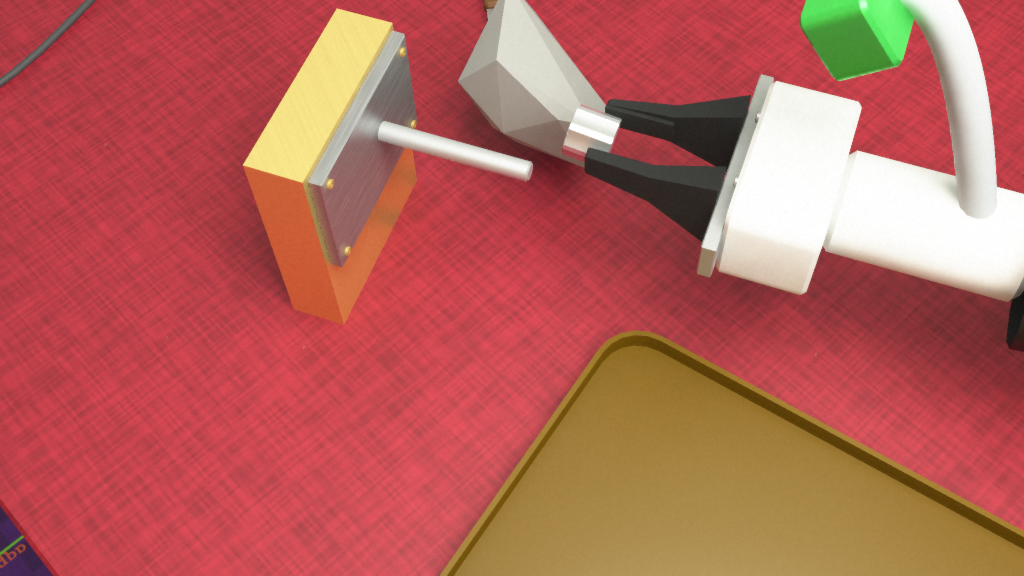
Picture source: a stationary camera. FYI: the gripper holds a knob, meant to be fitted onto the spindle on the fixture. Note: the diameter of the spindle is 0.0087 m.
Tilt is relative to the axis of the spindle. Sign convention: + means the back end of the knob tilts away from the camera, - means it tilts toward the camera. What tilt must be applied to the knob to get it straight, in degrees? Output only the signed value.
-7
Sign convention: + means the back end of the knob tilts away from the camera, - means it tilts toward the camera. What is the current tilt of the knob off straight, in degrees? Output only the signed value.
+7
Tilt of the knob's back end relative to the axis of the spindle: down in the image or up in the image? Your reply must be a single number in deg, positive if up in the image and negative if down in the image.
-5
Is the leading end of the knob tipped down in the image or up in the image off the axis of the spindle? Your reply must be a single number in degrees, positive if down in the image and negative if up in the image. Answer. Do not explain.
-5
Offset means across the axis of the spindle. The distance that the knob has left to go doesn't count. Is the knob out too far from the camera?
Yes
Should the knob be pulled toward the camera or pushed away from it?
pulled
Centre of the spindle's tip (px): (530, 172)
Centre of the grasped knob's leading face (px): (570, 128)
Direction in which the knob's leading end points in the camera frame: [-0.93, -0.35, 0.07]
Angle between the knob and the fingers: 9°
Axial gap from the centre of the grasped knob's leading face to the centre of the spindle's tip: 10.7 mm
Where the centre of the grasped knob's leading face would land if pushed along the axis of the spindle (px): (546, 121)
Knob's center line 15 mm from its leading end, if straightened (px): (604, 137)
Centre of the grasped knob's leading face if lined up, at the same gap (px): (554, 179)
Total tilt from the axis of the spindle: 9°
